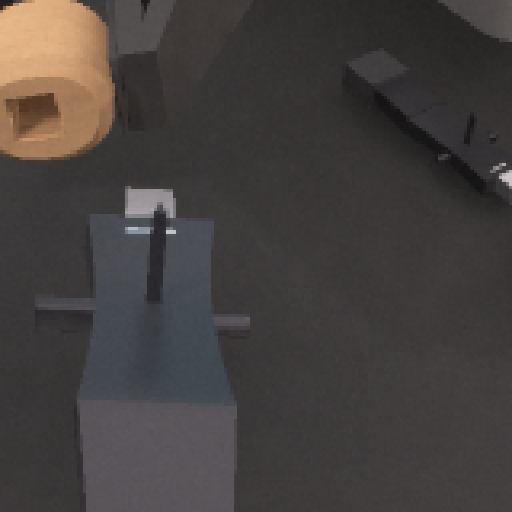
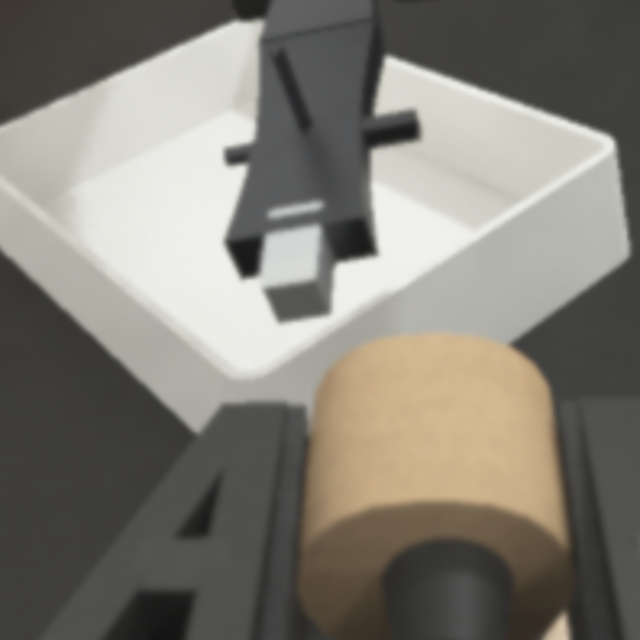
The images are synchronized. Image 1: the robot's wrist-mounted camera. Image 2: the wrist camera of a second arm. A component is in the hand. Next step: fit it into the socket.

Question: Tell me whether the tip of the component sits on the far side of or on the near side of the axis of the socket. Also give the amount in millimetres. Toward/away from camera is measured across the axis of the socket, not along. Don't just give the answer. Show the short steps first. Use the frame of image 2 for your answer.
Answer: Image 2: tip at [295, 302], socket at [441, 391]
Image 1: tip at [148, 207], socket at [35, 117]
Let g be the gap along the axis, d the offset away from image 2's camera, and s the offset to the right in image 2
s ≈ -12.2 mm
In image 2 it looks 7.7 mm out along the axis: 0.72 g - 0.69 d - 0.06 s = 7.7
In image 1 it looks 9.1 mm out along the axis: 0.55 g + 0.78 d + 0.28 s = 9.1
Solving: g = 15.0 mm, d = 5.5 mm
Answer: far side, 5.5 mm
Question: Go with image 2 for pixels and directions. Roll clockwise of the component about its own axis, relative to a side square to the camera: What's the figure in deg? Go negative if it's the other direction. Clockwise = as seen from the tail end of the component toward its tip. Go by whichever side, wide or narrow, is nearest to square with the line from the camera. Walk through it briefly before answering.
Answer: Across its tip, its midline runs from [268, 306] to [323, 297]
Square to the camera, that would run from [266, 299] to [324, 304]
So it's rolled about 21° clockwise
Answer: 21
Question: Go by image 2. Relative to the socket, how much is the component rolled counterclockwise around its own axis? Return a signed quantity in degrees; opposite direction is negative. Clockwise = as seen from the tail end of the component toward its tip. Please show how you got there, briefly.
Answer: Across its tip, its midline runs from [268, 306] to [323, 297]
Matched to the socket, that would run from [266, 302] to [324, 301]
So it's rolled about 13° clockwise
Answer: -13
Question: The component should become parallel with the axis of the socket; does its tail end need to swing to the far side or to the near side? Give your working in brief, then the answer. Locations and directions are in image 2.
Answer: Tip at [295, 302]
30 mm back along its center line: [318, 87]
If it were straight, that would be at [319, 113]
The difference has a component of 26.4 px to the near side
At about 7.74 px/mm, that's 26.4 / 7.74 = 3.4 mm
Its tail end leans asin(3.4 / 30) = 7° that way, so its tip points to the far side
Answer: far side
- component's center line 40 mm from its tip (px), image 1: [155, 456]
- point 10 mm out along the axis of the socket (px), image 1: [32, 165]
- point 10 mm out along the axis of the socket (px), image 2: [439, 299]
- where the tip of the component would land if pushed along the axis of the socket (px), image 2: [279, 436]
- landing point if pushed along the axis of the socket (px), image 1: [143, 132]
